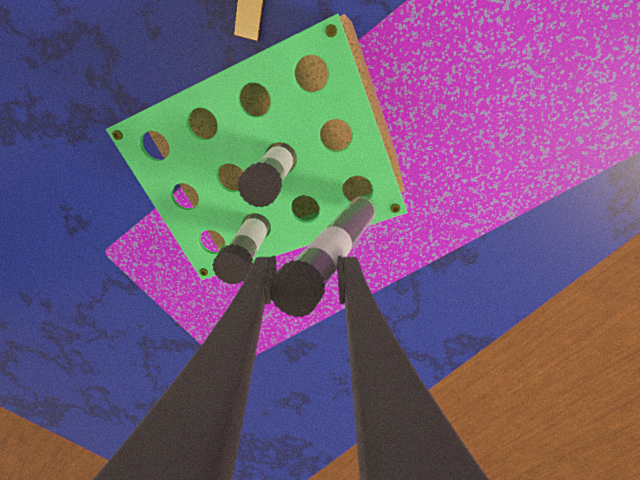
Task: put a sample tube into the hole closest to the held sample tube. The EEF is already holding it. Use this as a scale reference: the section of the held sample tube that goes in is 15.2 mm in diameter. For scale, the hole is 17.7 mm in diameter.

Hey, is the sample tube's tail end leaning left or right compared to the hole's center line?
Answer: Left
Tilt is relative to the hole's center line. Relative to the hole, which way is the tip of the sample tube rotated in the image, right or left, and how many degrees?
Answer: Right, 15 degrees
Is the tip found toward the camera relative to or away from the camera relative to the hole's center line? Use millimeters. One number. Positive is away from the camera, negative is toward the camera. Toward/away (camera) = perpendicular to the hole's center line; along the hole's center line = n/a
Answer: 5.6
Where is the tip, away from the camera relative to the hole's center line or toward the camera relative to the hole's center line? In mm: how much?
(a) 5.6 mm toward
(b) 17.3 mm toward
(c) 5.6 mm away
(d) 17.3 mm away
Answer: c
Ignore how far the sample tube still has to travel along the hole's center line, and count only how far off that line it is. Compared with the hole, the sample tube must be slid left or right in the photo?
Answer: Left
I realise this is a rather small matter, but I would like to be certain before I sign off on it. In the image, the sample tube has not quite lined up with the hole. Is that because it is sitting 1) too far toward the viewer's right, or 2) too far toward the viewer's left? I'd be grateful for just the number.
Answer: 1
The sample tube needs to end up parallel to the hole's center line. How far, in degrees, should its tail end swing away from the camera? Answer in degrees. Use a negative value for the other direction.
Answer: 1
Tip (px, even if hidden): (363, 208)
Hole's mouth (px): (357, 190)
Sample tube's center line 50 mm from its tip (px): (331, 247)
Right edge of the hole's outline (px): (372, 191)
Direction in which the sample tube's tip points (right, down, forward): [0.38, -0.40, 0.83]
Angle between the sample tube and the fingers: 22°
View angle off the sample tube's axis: 26°
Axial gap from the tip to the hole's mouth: 13.1 mm
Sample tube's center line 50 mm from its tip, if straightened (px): (361, 253)
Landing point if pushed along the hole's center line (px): (363, 200)
